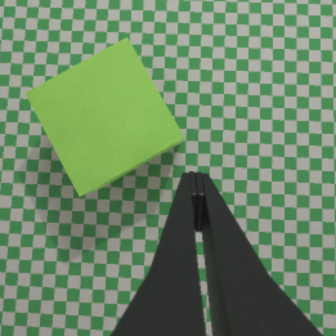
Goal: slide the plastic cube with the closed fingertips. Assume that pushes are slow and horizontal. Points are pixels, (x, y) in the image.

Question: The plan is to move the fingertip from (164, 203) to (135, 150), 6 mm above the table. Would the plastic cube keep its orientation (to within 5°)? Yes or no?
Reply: Yes

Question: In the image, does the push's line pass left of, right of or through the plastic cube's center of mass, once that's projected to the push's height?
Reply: Through it

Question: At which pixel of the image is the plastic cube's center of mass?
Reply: (112, 121)

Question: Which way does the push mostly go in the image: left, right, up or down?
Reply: up
